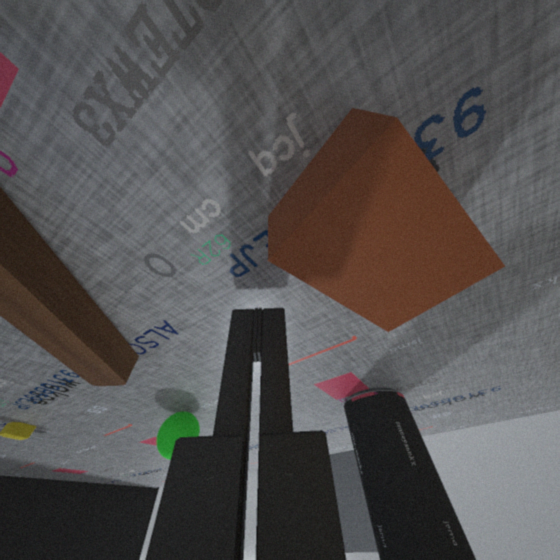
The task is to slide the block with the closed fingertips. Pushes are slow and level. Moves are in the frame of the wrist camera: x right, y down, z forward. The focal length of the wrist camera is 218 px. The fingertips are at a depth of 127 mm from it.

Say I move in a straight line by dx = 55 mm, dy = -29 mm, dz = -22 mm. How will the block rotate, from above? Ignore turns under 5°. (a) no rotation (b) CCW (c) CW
b
